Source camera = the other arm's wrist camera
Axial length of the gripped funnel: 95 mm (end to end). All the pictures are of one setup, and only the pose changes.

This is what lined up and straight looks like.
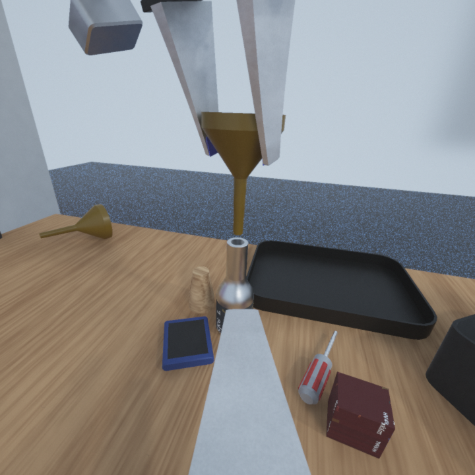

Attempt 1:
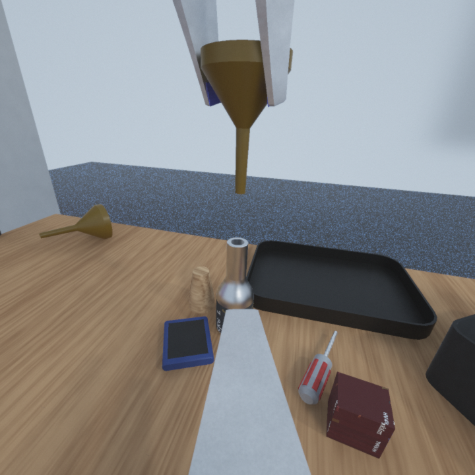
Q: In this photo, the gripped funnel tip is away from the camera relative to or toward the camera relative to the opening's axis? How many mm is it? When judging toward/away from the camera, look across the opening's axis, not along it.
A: Away, 0.3 mm
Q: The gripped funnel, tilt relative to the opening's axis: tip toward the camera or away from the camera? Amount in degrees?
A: 0°
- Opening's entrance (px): (237, 242)
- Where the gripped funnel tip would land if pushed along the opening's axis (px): (237, 241)
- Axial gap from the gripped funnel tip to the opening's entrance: 45.2 mm

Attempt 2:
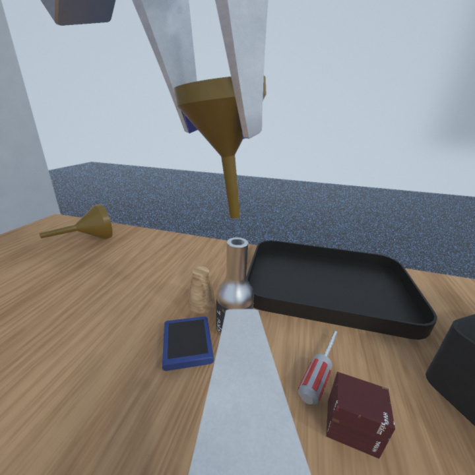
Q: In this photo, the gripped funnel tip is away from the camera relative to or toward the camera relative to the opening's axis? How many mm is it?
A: Toward, 7.3 mm
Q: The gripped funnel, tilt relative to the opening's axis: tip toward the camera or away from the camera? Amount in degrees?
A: Away, 1°
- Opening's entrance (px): (237, 242)
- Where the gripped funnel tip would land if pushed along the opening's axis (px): (234, 245)
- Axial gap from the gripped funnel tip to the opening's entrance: 27.1 mm

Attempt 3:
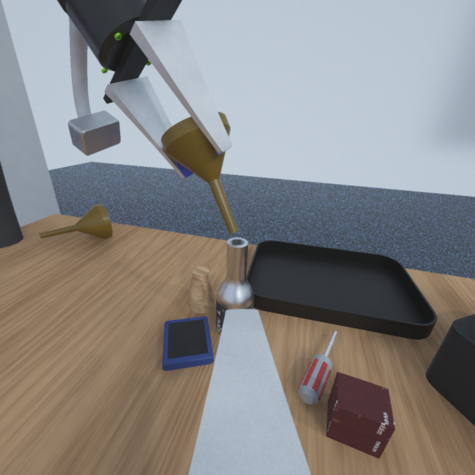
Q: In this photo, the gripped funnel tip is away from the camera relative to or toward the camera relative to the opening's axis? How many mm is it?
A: Away, 4.2 mm
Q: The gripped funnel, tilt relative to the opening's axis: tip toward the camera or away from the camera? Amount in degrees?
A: Toward, 20°
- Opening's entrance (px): (237, 242)
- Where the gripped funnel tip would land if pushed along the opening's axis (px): (233, 239)
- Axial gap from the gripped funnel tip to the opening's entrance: 7.4 mm

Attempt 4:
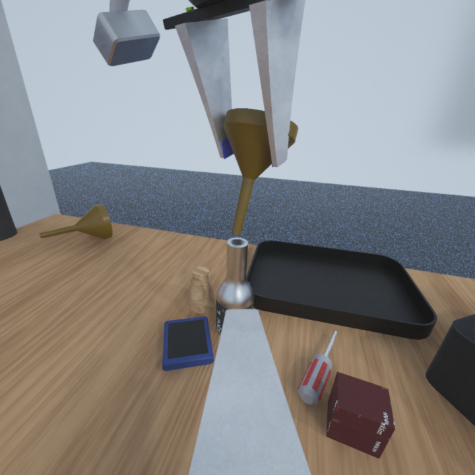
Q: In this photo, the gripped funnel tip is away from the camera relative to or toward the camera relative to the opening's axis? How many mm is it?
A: Away, 1.3 mm
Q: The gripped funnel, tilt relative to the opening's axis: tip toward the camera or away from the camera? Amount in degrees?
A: Toward, 15°
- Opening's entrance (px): (237, 242)
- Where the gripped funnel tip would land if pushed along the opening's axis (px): (235, 241)
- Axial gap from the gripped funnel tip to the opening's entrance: 7.6 mm

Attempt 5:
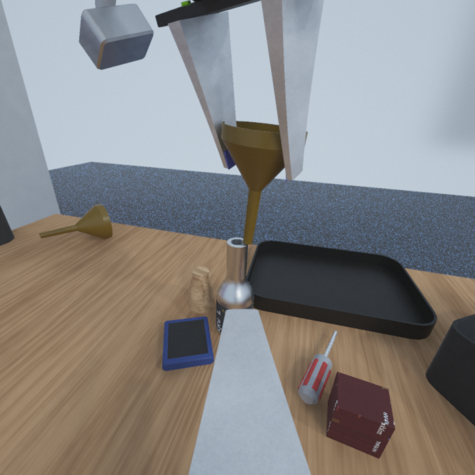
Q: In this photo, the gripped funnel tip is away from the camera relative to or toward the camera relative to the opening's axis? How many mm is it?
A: Toward, 1.4 mm
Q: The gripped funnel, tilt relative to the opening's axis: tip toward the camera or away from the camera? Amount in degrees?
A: Away, 3°
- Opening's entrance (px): (237, 242)
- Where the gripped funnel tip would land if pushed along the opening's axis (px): (247, 243)
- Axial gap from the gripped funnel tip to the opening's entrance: 1.1 mm

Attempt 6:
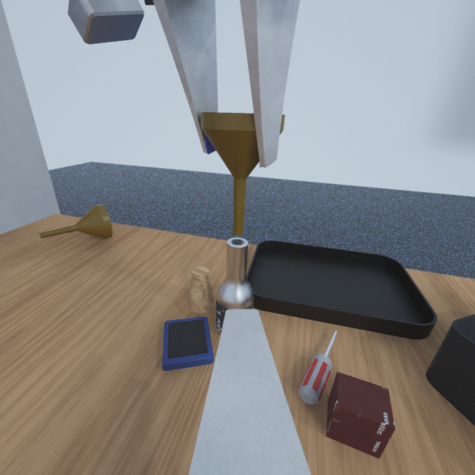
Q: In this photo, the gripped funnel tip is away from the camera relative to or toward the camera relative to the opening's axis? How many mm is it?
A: Toward, 0.3 mm
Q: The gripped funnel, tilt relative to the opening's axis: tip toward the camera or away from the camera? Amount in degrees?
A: 0°
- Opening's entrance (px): (237, 242)
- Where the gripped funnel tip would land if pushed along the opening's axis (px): (237, 242)
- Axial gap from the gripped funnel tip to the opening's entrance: 8.6 mm

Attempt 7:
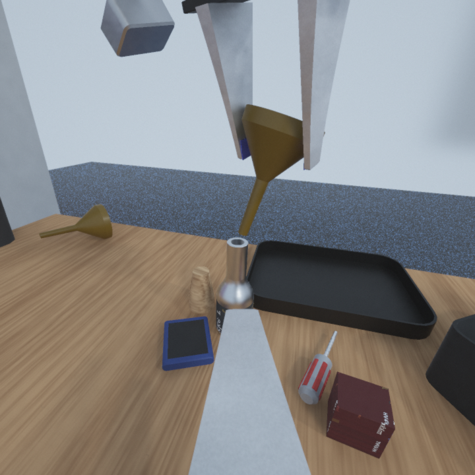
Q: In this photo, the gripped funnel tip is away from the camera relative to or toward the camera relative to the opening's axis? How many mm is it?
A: Toward, 2.8 mm
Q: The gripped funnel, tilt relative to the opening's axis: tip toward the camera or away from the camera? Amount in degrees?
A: Toward, 3°
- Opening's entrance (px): (237, 242)
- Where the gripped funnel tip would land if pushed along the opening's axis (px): (242, 243)
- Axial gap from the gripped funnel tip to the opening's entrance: 9.9 mm
